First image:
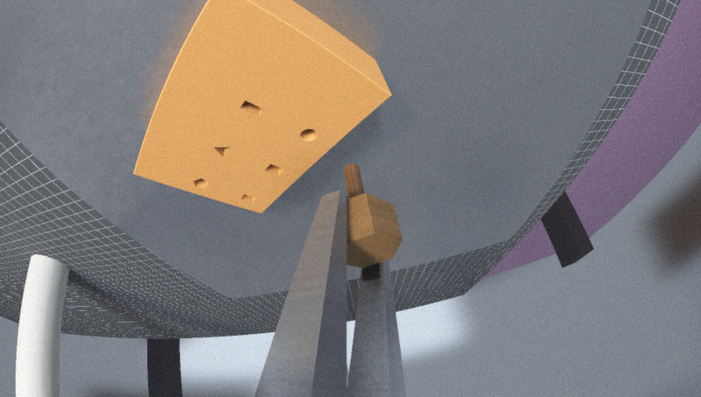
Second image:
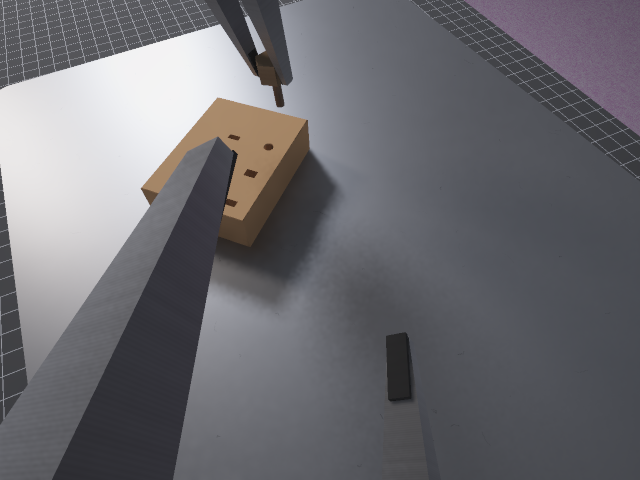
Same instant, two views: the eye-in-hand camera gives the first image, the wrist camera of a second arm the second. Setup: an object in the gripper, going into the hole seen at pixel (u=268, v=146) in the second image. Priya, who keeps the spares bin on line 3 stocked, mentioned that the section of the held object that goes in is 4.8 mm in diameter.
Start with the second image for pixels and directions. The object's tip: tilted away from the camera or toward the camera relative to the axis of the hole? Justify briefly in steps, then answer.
Tip at (280, 105)
20 mm back along its center line: (273, 72)
If it were straight, that would be at (276, 73)
The difference has a component of 1.9 px away from the camera
At about 1.15 px/mm, that's 1.9 / 1.15 = 1.7 mm
Its back end leans asin(1.7 / 20) = 5° that way, so its tip points toward the camera
Final answer: Toward
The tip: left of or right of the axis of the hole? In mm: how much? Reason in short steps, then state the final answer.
Tip at (280, 105), hole at (268, 146)
Gap along the axis ≈ 22.5 mm
Pushed straight in, it lands at (284, 135)
Its miss has a component of 17.2 px right
Scale that way ≈ 1.68 px/mm
Offset = 17.2 / 1.68 = 10.2 mm
Final answer: 10.2 mm right
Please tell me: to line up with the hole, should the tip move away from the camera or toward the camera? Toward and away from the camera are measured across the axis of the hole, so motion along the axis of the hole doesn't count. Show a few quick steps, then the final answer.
The second image: tip at (280, 105), hole at (268, 146)
The first image: tip at (351, 169), hole at (308, 135)
Let g be the gap along the axis, d the offset away from the second image's camera, and s the offset to the right in the second image
s ≈ 10.2 mm
In the second image it looks 21.6 mm out along the axis: 0.74 g + 0.68 d - 0.02 s = 21.6
In the first image it looks 11.6 mm out along the axis: 0.7 g - 0.71 d + 0.13 s = 11.6
Solving: g = 22.4 mm, d = 7.6 mm
Final answer: Toward
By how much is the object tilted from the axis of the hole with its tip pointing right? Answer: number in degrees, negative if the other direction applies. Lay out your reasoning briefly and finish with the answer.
Tip at (280, 105)
20 mm back along its center line: (273, 72)
If it were straight, that would be at (276, 73)
The difference has a component of 2.2 px left
At about 1.91 px/mm, that's 2.2 / 1.91 = 1.2 mm
Its back end leans asin(1.2 / 20) = 3° that way, so its tip points right
Final answer: 3
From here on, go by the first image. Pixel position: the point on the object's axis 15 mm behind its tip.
(359, 209)
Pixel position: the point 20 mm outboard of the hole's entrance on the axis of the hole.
(314, 178)
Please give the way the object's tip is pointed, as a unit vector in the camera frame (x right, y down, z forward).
[-0.13, -0.78, 0.62]
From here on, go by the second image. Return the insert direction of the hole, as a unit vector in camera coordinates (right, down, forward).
[0.03, 0.57, 0.82]
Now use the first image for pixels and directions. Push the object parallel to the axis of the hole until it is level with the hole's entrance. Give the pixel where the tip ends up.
(340, 119)
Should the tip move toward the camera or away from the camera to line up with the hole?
Away
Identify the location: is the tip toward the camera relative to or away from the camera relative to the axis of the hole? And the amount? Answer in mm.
4.8 mm toward
